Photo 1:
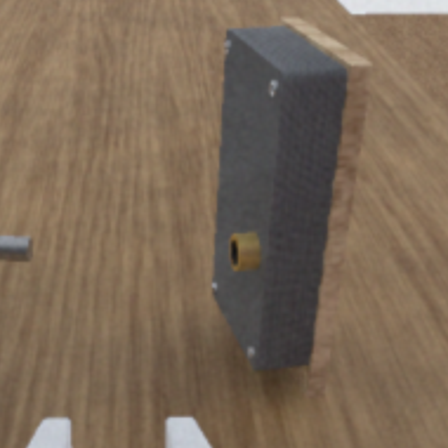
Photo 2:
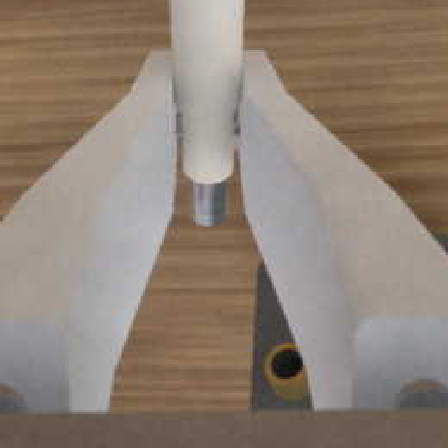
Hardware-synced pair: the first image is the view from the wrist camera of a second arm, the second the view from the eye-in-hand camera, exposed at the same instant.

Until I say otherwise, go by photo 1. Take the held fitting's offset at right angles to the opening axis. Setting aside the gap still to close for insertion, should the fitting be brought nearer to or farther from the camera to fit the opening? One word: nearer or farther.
farther

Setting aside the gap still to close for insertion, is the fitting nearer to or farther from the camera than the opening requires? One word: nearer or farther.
nearer

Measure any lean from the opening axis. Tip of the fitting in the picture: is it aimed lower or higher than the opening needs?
lower

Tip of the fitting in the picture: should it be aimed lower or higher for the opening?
higher

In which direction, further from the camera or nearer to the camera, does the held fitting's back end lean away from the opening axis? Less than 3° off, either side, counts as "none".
Further

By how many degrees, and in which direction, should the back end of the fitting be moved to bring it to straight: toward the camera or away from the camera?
17°, toward the camera
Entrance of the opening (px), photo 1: (234, 252)
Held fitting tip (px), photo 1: (30, 249)
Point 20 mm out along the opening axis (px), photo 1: (175, 258)
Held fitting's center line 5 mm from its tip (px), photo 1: (15, 249)
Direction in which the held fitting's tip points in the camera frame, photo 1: [0.99, 0.08, -0.14]
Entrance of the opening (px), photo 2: (286, 363)
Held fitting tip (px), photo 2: (208, 212)
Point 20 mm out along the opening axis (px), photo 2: (265, 319)
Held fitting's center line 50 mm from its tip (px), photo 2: (206, 21)
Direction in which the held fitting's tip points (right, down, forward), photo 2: [0.01, 0.81, 0.58]
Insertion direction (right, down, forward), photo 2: [0.33, 0.78, 0.53]
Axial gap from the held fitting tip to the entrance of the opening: 67 mm
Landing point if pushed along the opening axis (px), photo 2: (293, 385)
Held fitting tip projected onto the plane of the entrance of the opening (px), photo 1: (234, 232)

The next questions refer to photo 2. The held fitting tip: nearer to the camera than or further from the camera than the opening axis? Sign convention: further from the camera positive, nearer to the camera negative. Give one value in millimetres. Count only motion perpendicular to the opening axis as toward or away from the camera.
-7

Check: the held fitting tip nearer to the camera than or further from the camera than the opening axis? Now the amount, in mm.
Nearer, 7 mm

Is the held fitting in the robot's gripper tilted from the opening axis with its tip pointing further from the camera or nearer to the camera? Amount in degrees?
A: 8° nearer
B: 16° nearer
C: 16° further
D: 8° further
D

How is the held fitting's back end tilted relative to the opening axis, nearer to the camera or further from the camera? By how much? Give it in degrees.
Nearer, 8°
